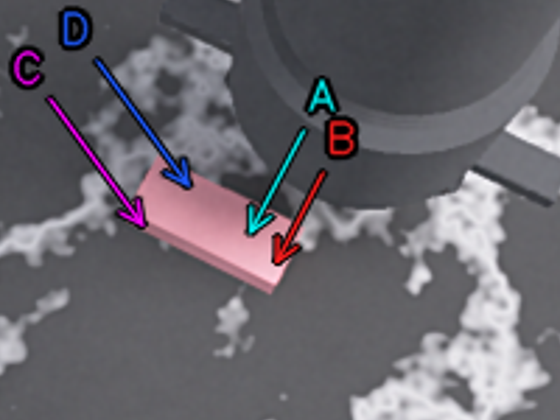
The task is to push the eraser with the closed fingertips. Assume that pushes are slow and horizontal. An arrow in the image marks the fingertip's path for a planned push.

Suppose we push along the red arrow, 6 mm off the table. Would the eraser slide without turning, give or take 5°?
No.
